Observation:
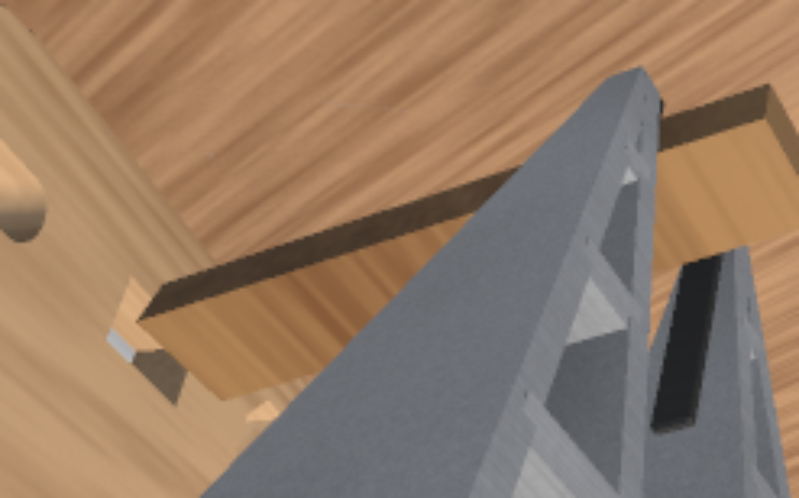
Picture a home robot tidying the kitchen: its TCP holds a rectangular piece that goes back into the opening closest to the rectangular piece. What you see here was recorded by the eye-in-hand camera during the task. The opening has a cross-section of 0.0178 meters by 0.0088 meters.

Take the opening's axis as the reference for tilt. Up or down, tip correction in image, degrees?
Up 11°
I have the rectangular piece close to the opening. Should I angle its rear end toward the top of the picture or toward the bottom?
Bottom
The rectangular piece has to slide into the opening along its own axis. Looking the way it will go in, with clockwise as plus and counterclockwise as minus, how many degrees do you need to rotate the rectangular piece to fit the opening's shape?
-15°
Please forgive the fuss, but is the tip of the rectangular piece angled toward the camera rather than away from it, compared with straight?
No
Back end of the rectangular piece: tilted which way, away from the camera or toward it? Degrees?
Toward the camera, 18°
